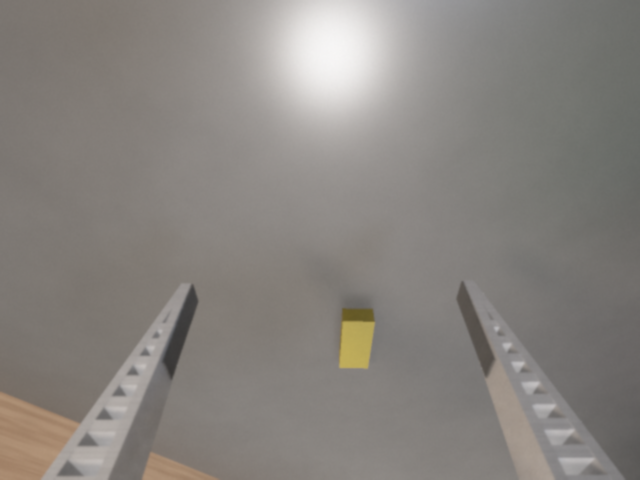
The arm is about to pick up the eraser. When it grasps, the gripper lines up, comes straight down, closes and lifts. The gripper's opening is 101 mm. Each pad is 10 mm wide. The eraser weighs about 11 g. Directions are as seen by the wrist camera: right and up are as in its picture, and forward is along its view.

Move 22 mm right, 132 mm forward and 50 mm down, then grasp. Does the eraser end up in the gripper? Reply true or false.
true

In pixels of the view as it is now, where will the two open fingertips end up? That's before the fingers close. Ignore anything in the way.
(283, 336) and (422, 335)

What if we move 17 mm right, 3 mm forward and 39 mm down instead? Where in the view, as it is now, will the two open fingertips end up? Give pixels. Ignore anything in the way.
(242, 391) and (499, 389)

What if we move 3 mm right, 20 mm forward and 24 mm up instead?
(218, 232) and (449, 229)
